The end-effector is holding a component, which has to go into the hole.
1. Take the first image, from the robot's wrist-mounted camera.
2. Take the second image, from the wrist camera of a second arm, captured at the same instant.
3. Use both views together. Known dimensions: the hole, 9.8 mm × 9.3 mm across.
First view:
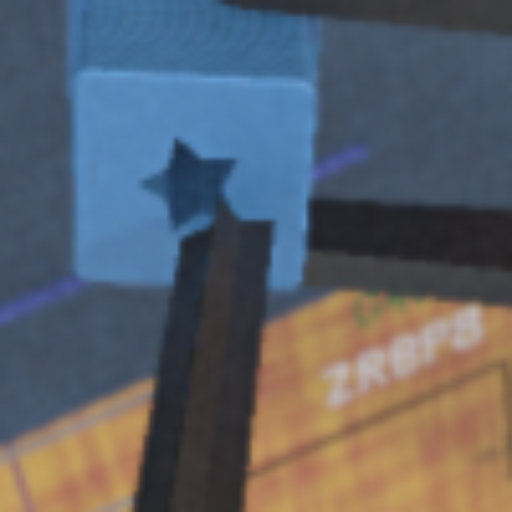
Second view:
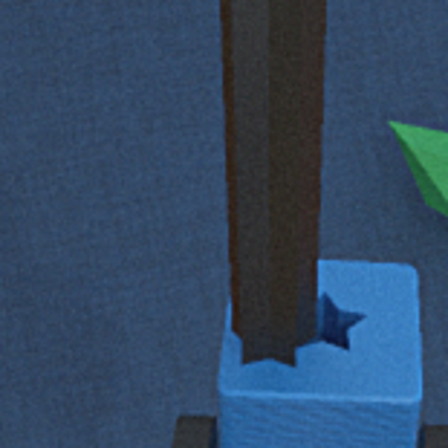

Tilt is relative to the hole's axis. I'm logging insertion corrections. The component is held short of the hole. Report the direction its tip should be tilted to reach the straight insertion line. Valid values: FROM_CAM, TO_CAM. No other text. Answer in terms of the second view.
FROM_CAM

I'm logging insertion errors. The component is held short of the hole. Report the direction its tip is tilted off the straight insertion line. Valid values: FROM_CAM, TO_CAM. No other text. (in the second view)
TO_CAM

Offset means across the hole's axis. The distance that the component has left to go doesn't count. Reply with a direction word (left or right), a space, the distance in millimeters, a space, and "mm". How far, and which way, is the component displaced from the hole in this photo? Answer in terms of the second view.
left 5.4 mm

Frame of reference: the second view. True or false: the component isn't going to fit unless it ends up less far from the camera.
False

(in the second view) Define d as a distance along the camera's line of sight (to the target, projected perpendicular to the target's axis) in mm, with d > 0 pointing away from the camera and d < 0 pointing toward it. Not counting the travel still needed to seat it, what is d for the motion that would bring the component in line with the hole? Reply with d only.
3.7

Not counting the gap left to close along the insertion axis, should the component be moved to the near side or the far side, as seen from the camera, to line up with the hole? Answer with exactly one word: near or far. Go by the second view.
far
